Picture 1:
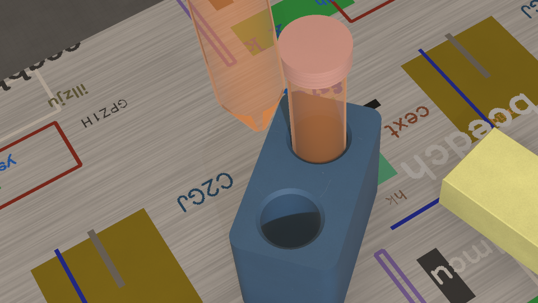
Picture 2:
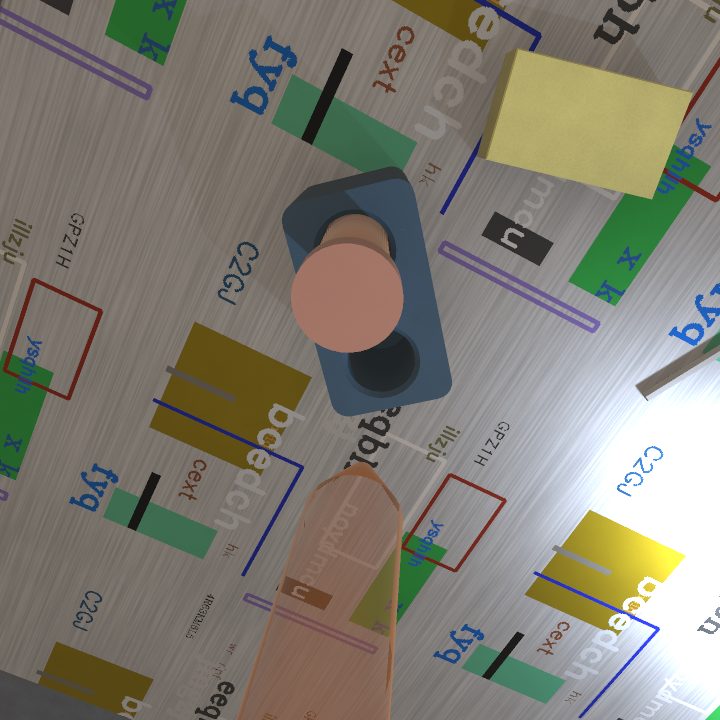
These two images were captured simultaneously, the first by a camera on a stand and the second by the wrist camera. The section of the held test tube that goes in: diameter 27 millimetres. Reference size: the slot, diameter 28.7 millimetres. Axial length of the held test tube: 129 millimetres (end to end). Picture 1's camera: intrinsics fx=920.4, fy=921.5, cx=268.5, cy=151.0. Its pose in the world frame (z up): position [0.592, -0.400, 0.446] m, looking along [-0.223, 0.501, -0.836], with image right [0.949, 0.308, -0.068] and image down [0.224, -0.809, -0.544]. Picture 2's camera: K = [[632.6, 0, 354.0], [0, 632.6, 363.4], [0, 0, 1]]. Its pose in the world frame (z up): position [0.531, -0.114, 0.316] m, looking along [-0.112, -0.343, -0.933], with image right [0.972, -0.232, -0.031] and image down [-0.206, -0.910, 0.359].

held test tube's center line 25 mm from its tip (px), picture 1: (249, 85)
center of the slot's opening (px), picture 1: (290, 218)
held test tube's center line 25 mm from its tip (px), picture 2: (352, 519)
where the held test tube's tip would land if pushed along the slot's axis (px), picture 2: (365, 374)
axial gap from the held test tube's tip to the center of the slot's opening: 79.3 mm
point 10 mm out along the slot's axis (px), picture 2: (381, 371)
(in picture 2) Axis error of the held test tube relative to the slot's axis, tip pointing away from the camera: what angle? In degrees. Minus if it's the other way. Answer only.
0
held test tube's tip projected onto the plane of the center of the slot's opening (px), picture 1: (272, 221)
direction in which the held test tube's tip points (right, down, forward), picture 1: [0.14, 0.57, 0.81]
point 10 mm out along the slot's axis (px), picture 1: (289, 207)
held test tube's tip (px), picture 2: (361, 471)
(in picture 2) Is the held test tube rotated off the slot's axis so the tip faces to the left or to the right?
right
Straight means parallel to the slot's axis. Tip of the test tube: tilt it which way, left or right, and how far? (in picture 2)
5° to the left
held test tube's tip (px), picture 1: (259, 124)
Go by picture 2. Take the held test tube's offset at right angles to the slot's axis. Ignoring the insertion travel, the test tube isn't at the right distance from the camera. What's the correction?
Bring it closer to the camera.
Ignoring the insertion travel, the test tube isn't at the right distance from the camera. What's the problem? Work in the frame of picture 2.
It's too far from the camera.
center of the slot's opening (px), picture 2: (381, 362)
